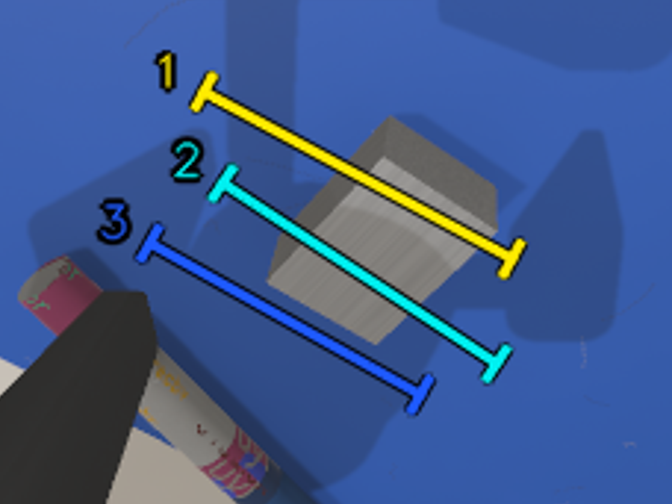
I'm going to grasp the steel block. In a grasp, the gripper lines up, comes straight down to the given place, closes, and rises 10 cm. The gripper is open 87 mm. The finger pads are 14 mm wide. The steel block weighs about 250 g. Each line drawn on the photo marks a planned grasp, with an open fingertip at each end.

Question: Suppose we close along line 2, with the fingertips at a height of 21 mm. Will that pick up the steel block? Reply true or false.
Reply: false
